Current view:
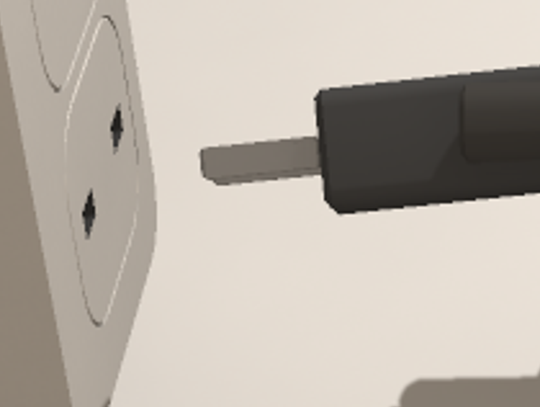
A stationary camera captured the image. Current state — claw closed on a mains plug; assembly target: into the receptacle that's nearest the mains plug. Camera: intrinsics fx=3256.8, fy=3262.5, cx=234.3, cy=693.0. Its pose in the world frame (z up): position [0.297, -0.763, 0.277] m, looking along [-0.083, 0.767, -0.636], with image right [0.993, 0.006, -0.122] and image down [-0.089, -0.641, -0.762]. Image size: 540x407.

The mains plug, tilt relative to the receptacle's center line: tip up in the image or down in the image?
down
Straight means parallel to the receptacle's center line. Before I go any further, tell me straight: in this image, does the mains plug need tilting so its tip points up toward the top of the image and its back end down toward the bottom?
Yes
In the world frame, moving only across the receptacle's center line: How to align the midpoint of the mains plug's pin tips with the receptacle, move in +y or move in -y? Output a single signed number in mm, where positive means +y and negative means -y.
0.0
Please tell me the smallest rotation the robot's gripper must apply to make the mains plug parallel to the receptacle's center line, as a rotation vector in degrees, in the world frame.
[0, 0, -9]
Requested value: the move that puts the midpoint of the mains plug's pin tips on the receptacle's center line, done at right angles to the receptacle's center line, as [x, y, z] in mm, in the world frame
[0.0, 0.0, 0.1]
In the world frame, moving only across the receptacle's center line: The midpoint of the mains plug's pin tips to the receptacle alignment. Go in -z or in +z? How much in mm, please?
+z, 0.1 mm
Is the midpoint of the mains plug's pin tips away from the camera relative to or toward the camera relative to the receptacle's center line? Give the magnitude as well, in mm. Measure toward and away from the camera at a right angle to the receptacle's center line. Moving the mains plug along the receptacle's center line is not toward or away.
away, 0.1 mm
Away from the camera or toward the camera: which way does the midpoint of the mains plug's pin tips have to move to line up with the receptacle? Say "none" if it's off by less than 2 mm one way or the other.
none
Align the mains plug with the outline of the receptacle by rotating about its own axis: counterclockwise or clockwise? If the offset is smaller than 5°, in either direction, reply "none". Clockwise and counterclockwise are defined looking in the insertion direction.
counterclockwise
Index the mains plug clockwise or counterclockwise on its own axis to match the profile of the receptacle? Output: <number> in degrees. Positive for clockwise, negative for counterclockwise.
-33
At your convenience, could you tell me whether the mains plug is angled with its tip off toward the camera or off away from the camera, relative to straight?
Toward
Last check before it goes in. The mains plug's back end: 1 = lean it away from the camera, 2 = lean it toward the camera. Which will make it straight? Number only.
2
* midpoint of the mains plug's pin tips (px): (207, 168)
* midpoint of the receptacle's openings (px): (103, 170)
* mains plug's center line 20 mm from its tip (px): (354, 152)
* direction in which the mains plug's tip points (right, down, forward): [-0.99, 0.10, 0.07]
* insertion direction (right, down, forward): [-0.98, 0.00, 0.19]
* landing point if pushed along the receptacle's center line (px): (103, 171)
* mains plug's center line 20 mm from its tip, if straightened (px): (353, 163)
